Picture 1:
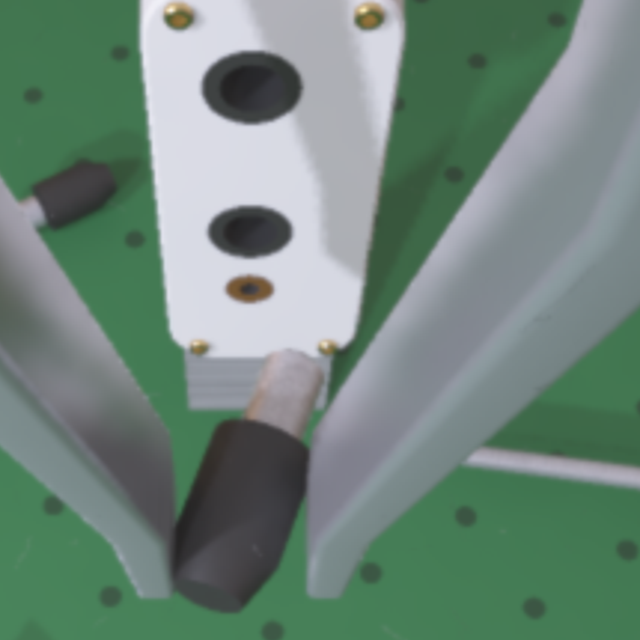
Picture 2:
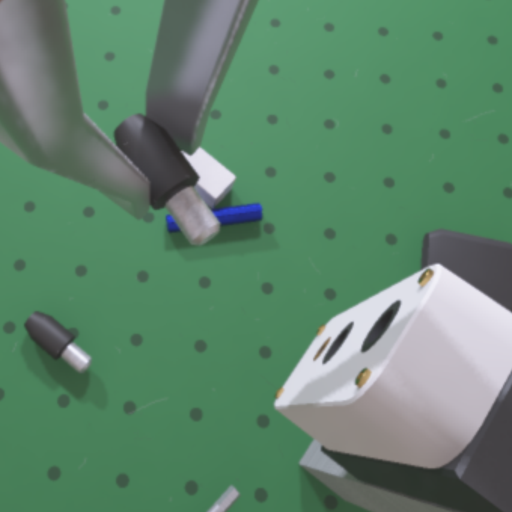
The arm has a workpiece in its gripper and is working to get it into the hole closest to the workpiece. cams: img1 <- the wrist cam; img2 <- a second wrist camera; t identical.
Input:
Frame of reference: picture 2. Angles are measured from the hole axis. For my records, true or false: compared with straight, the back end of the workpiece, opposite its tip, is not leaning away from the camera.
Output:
False

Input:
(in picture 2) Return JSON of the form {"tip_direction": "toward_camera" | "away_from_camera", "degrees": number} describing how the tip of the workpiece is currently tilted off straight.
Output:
{"tip_direction": "toward_camera", "degrees": 5}

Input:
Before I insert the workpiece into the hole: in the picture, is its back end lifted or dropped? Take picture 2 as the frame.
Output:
Lifted

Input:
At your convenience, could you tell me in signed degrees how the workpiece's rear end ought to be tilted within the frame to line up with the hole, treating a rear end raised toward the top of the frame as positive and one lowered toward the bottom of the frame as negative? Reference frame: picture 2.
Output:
-18°

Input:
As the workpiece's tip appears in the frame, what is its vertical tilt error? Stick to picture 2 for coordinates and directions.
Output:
Tip tilted down

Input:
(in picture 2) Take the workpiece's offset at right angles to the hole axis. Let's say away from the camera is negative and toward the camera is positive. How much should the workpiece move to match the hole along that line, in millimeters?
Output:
+1.2 mm

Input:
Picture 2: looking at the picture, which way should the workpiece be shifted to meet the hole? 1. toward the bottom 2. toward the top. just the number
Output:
2

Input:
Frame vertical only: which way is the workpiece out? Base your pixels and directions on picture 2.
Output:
Toward the bottom
